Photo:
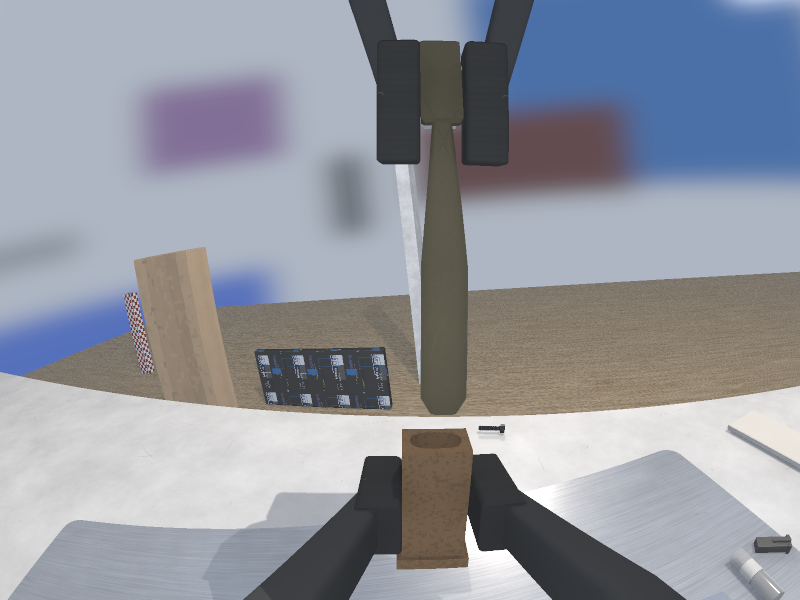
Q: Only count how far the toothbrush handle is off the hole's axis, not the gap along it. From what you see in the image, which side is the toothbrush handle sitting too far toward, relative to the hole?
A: The right
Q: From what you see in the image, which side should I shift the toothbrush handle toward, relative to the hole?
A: The left
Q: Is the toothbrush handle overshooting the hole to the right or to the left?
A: right
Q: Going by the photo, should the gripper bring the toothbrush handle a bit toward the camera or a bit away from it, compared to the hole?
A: A bit toward the camera, 2.9 mm.
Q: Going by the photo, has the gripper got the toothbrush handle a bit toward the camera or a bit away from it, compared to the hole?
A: A bit away from the camera, 2.9 mm.
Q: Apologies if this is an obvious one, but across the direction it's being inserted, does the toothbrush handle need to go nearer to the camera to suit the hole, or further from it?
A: nearer
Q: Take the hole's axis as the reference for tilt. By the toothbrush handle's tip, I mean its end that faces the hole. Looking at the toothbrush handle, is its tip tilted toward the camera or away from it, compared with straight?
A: toward
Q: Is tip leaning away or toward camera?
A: toward
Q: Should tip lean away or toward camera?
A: away
